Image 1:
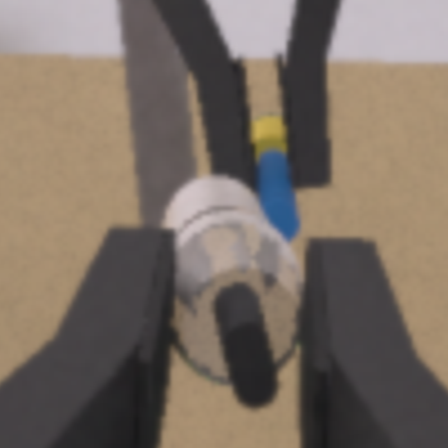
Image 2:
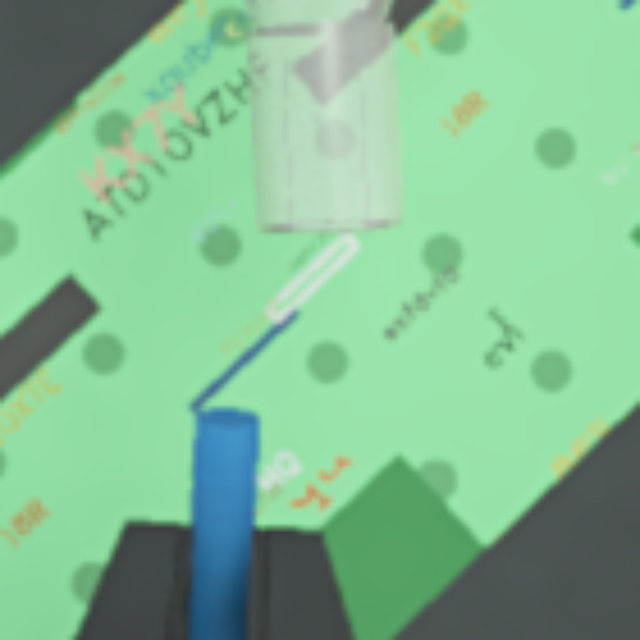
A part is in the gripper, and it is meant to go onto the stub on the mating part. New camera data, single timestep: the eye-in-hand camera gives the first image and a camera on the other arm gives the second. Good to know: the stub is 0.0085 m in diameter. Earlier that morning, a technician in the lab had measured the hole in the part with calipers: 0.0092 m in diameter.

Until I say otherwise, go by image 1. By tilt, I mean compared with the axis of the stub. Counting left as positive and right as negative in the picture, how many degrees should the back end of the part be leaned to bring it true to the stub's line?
6°
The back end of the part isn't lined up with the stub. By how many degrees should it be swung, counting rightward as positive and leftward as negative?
-6°
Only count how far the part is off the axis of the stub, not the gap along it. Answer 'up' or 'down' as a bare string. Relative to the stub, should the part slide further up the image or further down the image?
down
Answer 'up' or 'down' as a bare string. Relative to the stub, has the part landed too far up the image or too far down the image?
up
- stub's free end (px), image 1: [278, 223]
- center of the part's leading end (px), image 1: [214, 226]
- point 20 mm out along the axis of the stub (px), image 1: [280, 249]
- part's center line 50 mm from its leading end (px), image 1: [240, 322]
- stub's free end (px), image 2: [227, 416]
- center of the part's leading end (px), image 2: [330, 226]
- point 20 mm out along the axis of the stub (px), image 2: [235, 259]
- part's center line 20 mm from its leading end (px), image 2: [321, 56]
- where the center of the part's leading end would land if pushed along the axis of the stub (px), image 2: [318, 437]
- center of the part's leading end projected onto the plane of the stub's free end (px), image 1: [219, 196]
